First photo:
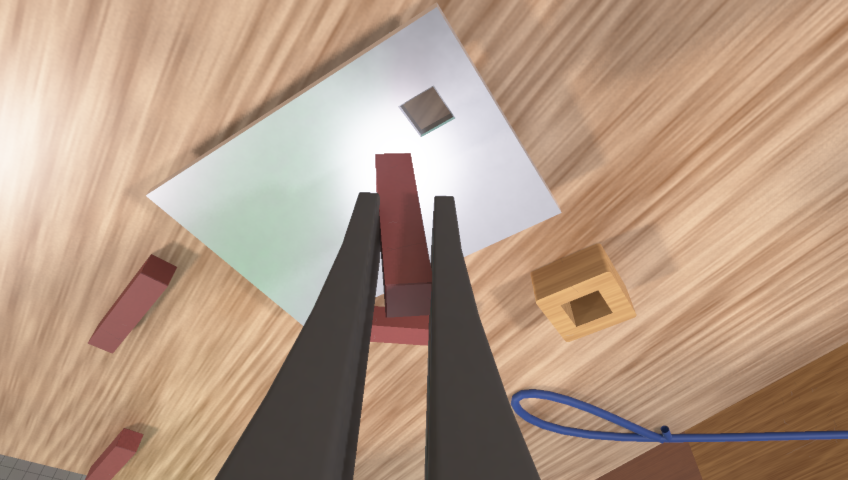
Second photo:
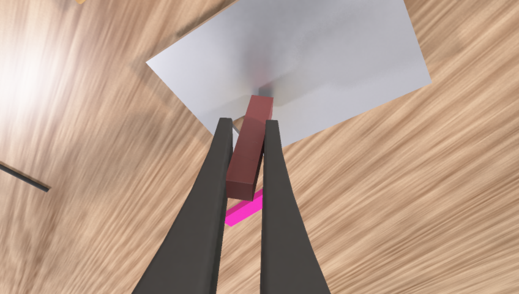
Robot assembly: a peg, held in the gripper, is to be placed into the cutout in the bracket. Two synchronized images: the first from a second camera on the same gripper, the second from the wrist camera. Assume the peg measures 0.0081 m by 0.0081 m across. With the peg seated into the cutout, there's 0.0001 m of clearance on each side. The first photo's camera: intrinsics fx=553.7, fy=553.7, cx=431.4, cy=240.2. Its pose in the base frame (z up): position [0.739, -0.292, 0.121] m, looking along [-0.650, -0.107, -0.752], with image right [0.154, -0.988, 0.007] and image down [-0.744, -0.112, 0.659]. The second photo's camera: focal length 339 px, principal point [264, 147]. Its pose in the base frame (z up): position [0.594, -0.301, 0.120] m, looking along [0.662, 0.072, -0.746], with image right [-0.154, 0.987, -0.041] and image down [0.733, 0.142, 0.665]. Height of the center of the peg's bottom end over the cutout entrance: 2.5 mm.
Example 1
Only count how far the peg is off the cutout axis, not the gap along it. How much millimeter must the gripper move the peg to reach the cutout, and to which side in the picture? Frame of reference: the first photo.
7 mm to the right
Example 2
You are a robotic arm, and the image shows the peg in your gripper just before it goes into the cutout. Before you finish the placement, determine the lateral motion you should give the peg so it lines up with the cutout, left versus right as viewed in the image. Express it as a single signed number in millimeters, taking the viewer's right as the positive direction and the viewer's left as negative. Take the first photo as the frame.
+7 mm
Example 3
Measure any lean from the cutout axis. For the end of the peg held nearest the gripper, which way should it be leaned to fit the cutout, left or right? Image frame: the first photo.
left
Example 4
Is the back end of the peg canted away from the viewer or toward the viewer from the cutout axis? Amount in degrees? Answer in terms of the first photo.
2 degrees toward
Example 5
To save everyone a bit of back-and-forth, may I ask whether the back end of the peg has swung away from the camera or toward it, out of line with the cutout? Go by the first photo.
Toward
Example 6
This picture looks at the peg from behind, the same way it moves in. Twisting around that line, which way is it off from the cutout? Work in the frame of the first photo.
Clockwise.
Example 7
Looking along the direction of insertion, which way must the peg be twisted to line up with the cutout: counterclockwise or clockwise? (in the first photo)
counterclockwise
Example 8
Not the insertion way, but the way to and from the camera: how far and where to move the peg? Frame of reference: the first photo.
13 mm closer to the camera
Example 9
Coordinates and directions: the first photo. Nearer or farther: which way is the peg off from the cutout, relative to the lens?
Farther
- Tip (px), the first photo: [392, 167]
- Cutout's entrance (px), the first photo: [426, 112]
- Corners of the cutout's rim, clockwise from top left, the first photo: [400, 106], [433, 87], [453, 117], [421, 135]
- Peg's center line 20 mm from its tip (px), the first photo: [399, 221]
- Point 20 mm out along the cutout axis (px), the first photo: [426, 163]
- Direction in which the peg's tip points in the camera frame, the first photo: [-0.12, -0.64, 0.76]
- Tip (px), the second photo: [262, 104]
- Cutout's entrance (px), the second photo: [243, 126]
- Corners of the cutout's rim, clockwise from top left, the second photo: [228, 123], [246, 115], [257, 129], [240, 137]
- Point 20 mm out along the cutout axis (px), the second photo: [238, 160]
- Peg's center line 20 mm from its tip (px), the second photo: [252, 139]
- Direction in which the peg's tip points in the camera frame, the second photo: [0.15, -0.67, 0.72]
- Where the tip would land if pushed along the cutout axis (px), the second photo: [262, 101]
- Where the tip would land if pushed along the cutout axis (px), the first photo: [393, 161]
